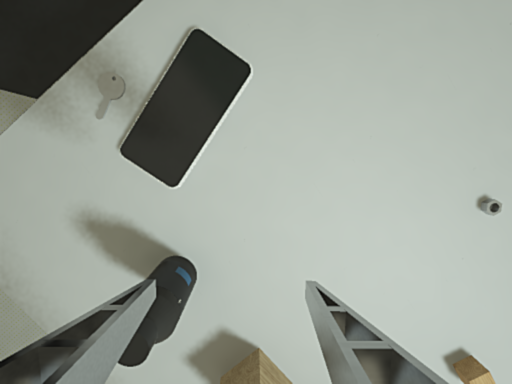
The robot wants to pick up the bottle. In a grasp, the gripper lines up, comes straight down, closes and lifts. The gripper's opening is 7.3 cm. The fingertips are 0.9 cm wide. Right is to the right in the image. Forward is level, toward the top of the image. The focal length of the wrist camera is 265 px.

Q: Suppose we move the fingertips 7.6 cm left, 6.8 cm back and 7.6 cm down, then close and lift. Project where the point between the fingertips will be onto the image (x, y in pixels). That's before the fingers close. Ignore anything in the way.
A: (145, 321)

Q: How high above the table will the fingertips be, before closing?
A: 9.0 cm

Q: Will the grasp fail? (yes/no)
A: no
